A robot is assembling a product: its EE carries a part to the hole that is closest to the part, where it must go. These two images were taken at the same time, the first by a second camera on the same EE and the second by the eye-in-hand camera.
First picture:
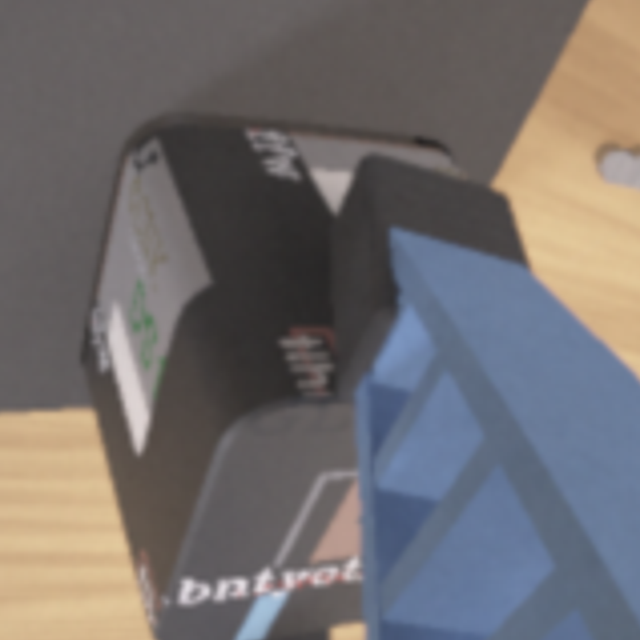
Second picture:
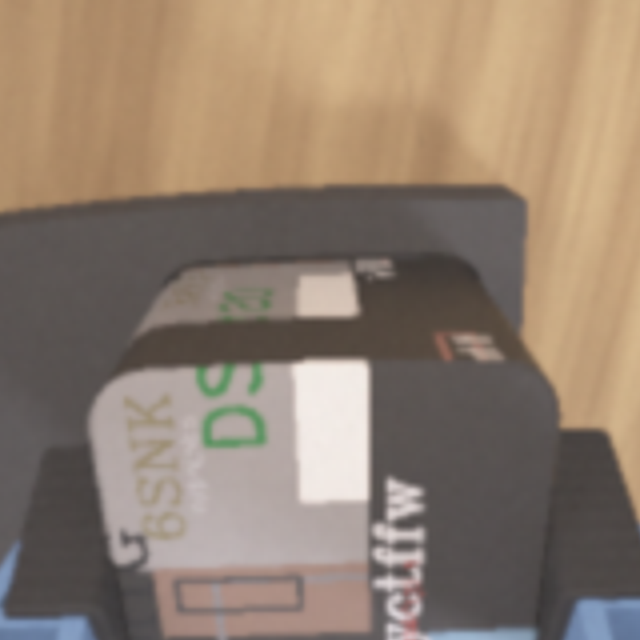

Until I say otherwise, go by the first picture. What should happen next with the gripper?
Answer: It's lined up and straight, so push it straight in.

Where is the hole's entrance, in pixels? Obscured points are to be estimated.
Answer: [262, 263]

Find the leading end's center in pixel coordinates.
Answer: [264, 271]

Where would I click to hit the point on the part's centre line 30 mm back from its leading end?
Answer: [353, 471]

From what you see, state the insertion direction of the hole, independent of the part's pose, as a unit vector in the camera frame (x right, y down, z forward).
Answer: [-0.33, -0.79, 0.51]

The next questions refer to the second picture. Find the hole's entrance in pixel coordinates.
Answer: [325, 407]

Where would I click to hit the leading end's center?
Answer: [325, 413]

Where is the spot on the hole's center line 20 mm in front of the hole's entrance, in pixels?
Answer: [327, 477]

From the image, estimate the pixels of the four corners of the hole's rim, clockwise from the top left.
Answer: [154, 263], [485, 252], [473, 537], [186, 547]

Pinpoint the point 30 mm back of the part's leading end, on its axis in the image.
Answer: [329, 532]

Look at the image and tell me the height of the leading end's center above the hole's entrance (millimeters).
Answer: 1 mm

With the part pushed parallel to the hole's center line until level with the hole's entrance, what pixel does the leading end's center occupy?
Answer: [325, 409]

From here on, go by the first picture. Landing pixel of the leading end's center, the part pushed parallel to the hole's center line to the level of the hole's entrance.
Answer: [260, 263]

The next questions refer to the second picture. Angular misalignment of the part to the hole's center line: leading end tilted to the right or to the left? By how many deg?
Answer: 0.0 degrees
